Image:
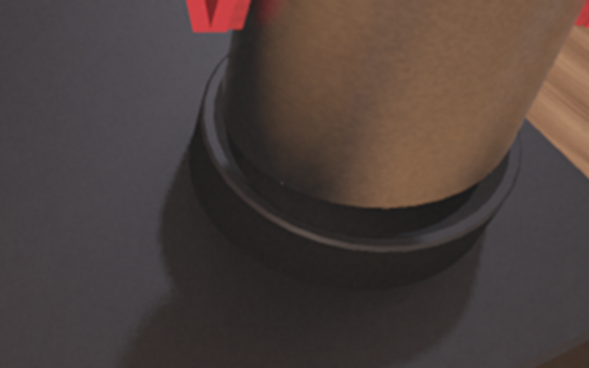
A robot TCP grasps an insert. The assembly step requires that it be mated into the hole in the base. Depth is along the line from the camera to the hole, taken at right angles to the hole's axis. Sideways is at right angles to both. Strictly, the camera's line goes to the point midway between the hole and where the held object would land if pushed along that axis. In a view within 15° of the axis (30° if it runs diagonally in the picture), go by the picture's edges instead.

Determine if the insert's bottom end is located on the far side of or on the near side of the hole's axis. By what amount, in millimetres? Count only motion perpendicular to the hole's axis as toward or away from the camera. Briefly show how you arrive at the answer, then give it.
Lower end at [364, 103], hole at [359, 122]
Gap along the axis ≈ 9.7 mm
Pushed straight in, it lands at [335, 165]
Its miss has a component of 48.8 px to the near side
Scale that way ≈ 6.09 px/mm
Offset = 48.8 / 6.09 = 8.0 mm
Answer: near side, 8.0 mm
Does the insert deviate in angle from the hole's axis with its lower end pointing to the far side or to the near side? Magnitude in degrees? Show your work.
If it were straight, the insert would be seen about 50° from end-on
It's seen about 51° from end-on
Its top leans 51 - 50 = 1° to the far side, so its lower end points to the near side
Answer: near side, 1°
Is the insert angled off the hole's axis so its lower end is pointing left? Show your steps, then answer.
Lower end at [364, 103]
10 mm back along its center line: [391, 23]
If it were straight, that would be at [400, 27]
The difference has a component of 9.5 px left
At about 10.07 px/mm, that's 9.5 / 10.07 = 0.9 mm
Its top leans asin(0.9 / 10) = 5° that way, so its lower end points right
Answer: no
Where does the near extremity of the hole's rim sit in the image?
[317, 213]
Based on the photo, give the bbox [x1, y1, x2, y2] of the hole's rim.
[230, 32, 492, 224]
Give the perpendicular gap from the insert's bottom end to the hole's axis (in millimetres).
8.0 mm
